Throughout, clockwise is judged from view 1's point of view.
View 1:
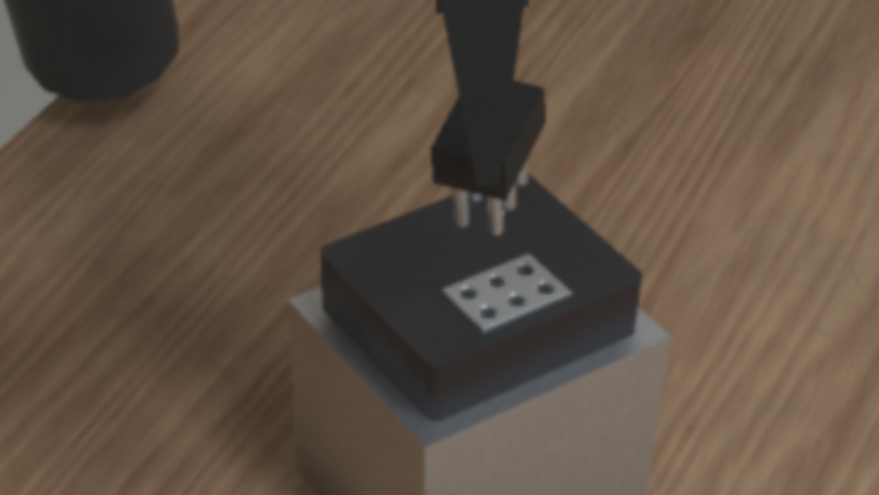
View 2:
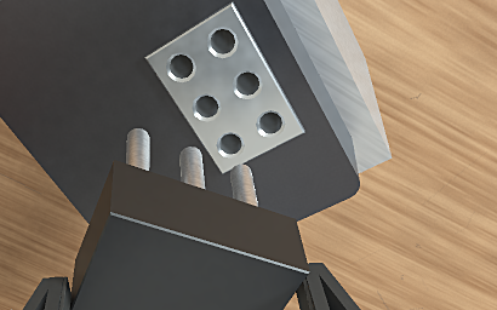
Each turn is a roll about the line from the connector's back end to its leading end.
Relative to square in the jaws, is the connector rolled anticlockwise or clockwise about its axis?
clockwise

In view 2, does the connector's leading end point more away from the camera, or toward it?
away
